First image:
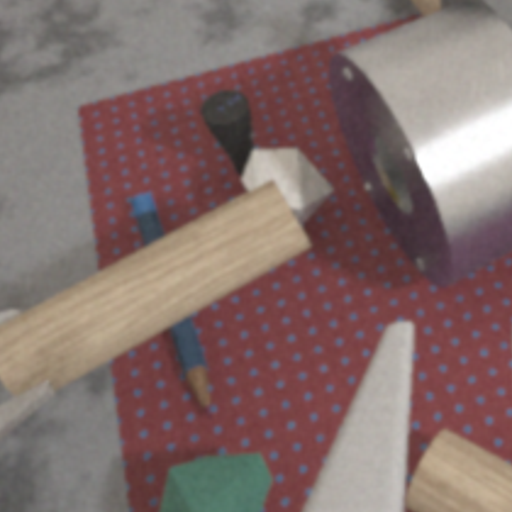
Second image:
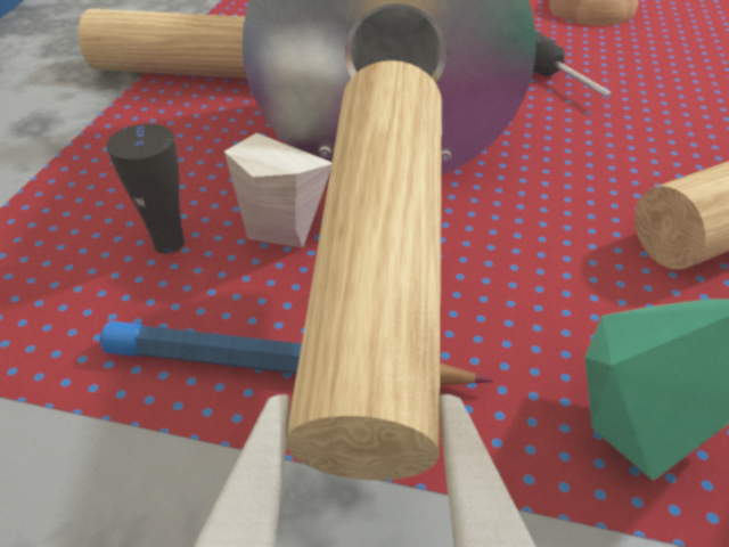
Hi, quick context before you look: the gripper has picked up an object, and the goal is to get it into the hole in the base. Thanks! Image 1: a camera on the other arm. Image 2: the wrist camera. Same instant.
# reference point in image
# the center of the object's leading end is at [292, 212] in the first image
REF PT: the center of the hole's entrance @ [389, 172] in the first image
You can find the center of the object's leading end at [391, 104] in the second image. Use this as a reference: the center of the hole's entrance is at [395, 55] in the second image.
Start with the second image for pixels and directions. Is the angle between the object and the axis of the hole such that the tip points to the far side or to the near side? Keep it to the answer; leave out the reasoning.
near side
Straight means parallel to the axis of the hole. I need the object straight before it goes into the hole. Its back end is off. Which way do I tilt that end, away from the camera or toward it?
Toward the camera.
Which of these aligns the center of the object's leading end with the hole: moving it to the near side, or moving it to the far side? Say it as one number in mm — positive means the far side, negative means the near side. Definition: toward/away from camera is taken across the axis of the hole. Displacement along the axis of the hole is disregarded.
3.4
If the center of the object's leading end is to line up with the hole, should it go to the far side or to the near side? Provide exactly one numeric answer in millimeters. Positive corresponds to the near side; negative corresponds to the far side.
-3.4
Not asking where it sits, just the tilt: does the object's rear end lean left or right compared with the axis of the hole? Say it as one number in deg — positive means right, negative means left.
-1
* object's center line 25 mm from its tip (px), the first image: [230, 246]
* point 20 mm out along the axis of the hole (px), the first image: [342, 194]
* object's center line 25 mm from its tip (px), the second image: [386, 161]
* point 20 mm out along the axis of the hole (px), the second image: [393, 82]
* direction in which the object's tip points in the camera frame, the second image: [0.08, -0.78, 0.63]
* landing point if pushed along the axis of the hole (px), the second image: [395, 45]
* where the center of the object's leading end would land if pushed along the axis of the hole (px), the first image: [388, 167]
